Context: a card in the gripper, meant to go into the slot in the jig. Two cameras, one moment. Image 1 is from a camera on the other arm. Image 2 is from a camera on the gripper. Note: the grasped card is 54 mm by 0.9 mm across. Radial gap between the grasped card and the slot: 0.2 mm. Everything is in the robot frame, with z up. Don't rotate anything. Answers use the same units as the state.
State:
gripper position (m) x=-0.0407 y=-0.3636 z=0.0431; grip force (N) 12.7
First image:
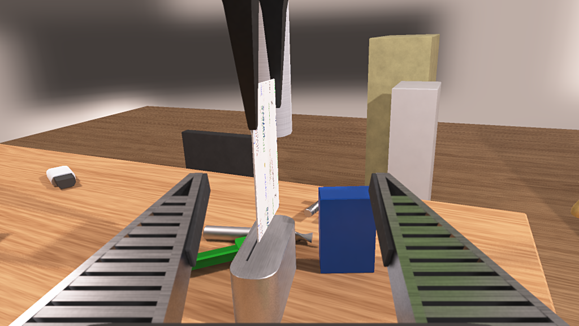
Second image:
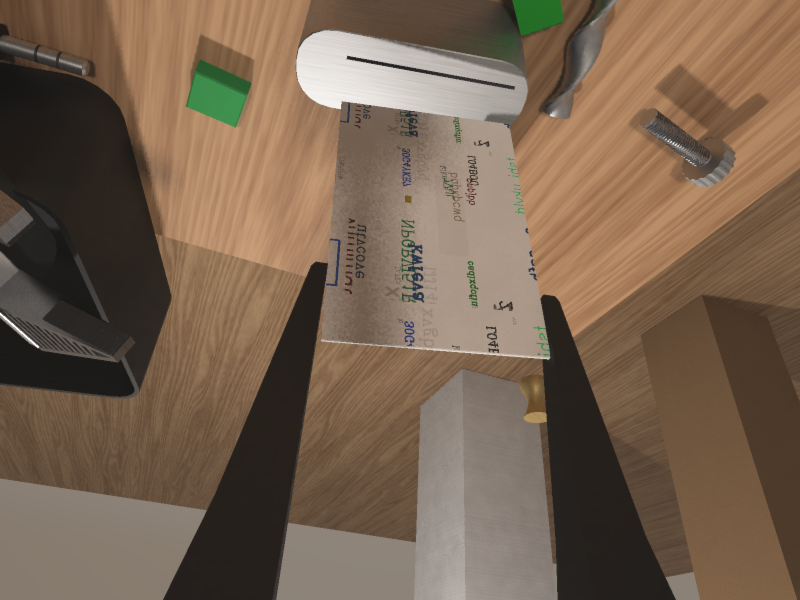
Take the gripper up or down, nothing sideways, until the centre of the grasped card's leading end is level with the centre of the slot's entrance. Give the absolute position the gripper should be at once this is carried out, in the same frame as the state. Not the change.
x=-0.0407 y=-0.3636 z=0.0325
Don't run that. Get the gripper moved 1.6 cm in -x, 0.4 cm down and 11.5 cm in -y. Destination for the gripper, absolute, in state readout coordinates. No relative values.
x=-0.0567 y=-0.4786 z=0.0391
